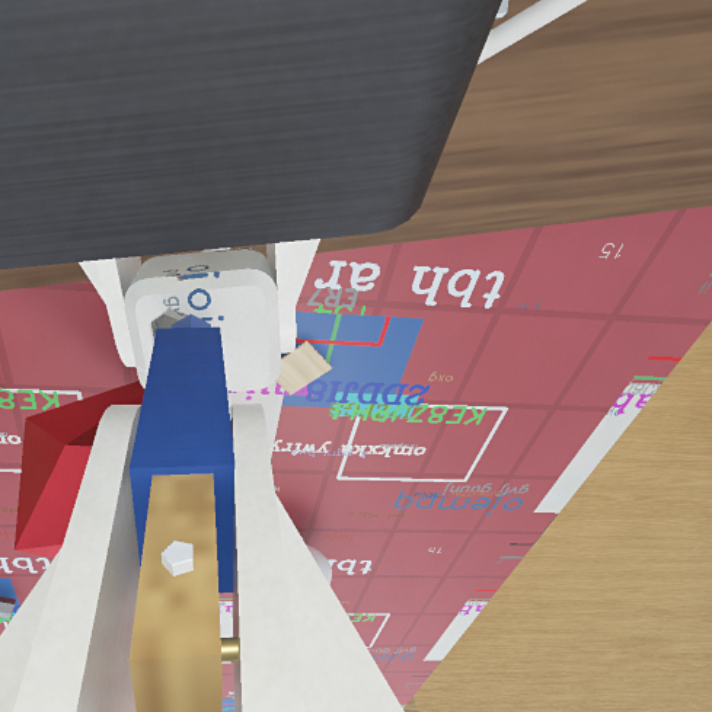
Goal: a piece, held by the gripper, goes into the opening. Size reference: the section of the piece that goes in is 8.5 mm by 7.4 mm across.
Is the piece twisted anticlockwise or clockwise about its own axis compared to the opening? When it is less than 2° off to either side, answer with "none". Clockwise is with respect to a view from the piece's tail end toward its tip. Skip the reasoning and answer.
clockwise
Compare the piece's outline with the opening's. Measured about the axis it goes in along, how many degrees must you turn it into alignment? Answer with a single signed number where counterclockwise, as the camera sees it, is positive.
+5 degrees
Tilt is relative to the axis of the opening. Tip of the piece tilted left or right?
Left
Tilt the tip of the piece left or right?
Right
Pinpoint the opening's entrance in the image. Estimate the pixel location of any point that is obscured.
(173, 332)
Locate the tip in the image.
(191, 334)
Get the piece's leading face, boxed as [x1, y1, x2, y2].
[172, 315, 210, 353]
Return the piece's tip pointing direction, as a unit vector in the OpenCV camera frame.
[-0.06, -0.46, 0.89]
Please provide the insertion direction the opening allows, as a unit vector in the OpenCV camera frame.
[-0.02, -0.46, 0.89]
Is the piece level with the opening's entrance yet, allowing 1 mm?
yes
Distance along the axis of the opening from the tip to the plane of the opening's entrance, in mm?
0.3 mm
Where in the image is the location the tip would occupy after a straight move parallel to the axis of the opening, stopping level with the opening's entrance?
(191, 334)
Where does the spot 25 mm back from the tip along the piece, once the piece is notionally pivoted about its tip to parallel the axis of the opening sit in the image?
(182, 402)
